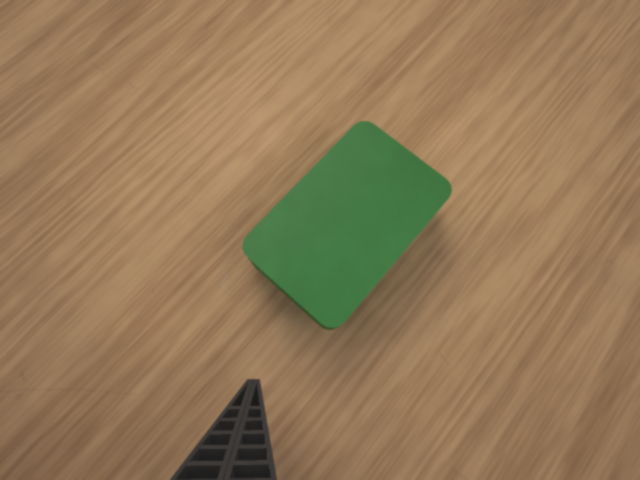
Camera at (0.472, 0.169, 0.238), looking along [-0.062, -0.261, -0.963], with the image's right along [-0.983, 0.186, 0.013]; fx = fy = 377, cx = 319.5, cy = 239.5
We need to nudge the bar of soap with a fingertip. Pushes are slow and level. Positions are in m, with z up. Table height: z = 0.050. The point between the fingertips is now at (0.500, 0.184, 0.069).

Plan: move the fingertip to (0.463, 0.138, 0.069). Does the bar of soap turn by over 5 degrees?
No.

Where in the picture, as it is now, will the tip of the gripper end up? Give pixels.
(321, 270)

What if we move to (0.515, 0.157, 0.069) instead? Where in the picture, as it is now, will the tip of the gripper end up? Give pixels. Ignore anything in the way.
(212, 333)

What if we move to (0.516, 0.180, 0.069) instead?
(216, 390)

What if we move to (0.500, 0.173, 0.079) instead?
(246, 368)

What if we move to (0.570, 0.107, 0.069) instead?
(81, 248)
